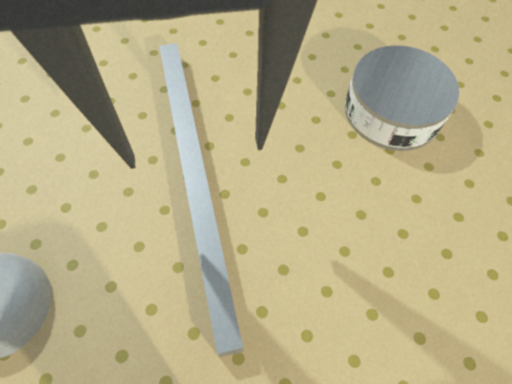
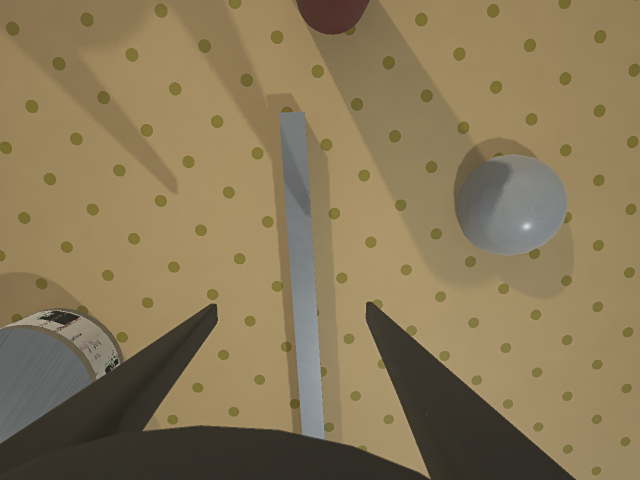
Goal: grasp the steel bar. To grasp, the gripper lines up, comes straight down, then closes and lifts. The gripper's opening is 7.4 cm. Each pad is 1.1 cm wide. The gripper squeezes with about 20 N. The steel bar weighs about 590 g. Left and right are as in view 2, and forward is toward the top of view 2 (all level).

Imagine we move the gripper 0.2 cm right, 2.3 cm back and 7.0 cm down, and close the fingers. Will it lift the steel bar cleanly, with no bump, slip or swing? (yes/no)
yes
